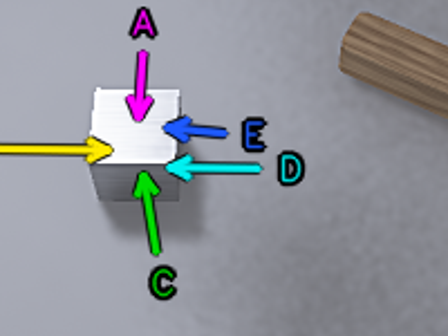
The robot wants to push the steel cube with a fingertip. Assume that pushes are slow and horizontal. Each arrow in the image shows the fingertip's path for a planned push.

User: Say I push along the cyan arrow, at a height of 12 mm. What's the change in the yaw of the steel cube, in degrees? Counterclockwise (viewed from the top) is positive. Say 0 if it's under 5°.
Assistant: -10
